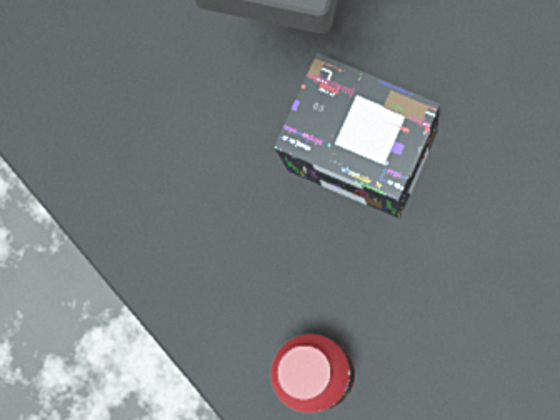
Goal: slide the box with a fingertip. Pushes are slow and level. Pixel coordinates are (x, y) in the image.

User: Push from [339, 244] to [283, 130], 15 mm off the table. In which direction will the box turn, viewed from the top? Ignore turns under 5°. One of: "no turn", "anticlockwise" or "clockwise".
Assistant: clockwise

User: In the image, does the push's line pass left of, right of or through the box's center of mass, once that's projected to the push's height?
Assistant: Left of it

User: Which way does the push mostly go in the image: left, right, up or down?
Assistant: up
